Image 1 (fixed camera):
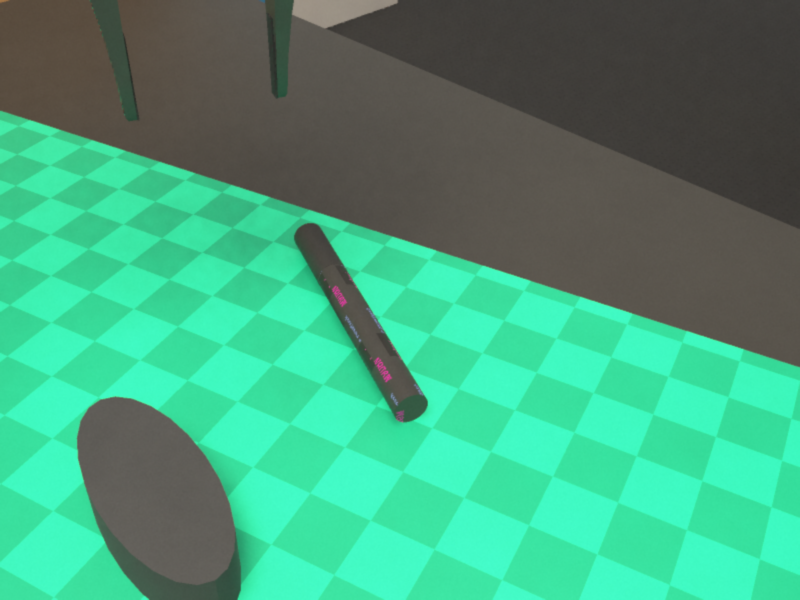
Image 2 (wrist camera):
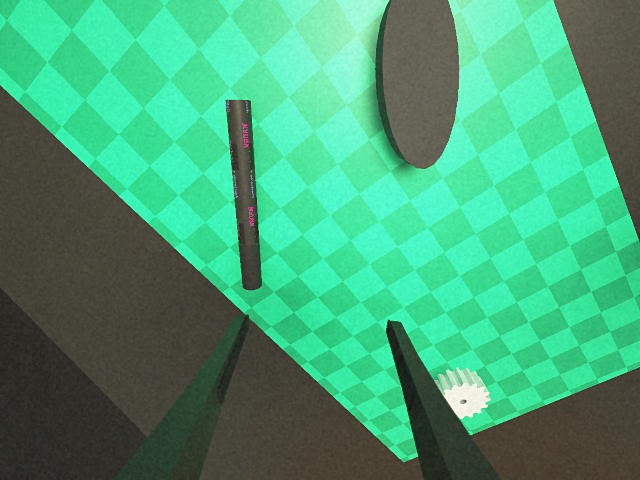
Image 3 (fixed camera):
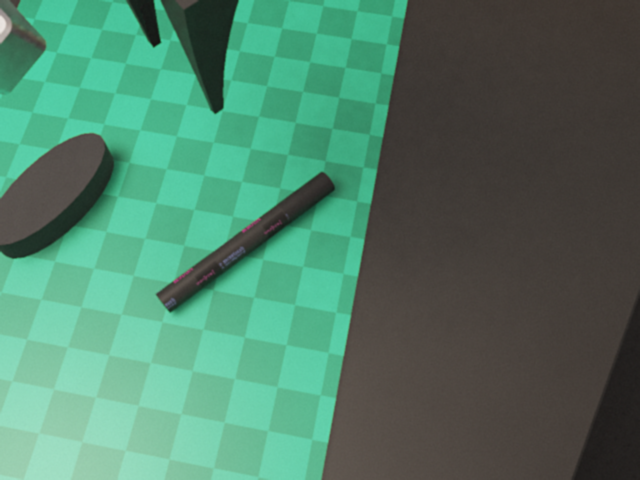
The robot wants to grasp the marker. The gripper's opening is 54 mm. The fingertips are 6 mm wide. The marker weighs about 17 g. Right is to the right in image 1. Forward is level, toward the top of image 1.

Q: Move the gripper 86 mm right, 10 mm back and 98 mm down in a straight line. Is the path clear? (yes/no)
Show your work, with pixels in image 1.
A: Path of the gripper's tip: (207, 106) to (416, 317)
Height above the table: 121 mm to 23 mm
Nothing is in the way.
Answer: yes
